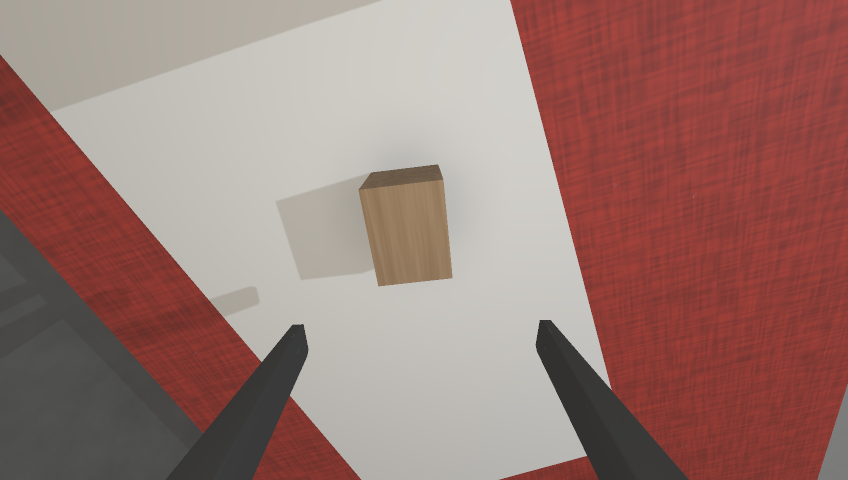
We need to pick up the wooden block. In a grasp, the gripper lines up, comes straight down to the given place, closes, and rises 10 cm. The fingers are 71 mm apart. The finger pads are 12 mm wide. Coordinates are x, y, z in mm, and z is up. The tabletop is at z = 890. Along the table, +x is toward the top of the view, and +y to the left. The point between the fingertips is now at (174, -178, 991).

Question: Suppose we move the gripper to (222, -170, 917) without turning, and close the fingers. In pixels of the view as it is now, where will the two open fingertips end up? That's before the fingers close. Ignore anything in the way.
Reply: (326, 147) and (478, 145)

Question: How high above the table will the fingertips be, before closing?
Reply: 27 mm

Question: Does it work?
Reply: No

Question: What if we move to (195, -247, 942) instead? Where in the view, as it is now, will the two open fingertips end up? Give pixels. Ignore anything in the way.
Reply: (499, 219) and (663, 217)

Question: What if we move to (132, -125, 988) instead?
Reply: (181, 425) and (375, 421)

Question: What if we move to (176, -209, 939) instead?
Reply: (411, 257) and (565, 254)

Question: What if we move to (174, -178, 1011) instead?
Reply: (278, 394) and (566, 388)

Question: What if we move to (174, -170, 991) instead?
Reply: (279, 337) and (511, 333)

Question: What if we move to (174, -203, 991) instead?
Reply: (385, 337) and (617, 333)

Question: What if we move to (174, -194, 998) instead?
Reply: (352, 353) and (599, 348)

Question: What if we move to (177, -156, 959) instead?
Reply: (276, 277) and (455, 274)
